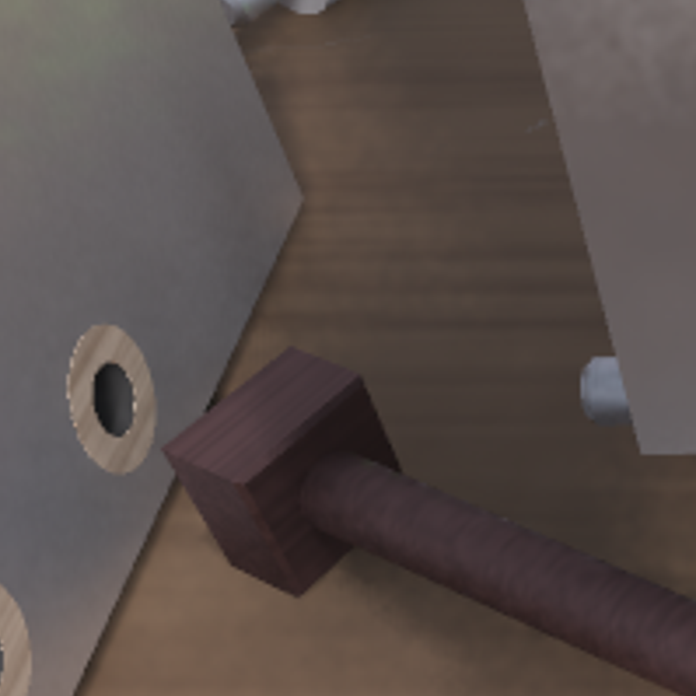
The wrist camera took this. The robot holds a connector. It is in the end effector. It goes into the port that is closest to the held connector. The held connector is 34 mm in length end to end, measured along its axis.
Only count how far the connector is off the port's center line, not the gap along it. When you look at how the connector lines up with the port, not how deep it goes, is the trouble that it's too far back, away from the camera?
Yes
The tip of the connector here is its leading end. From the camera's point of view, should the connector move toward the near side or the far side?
Toward the near side.
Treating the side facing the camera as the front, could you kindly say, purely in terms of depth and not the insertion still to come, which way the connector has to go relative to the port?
Toward the front
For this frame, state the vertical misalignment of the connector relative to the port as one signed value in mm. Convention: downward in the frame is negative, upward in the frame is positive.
-0.8 mm
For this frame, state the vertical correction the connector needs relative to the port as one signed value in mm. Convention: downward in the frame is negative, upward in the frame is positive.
+0.8 mm
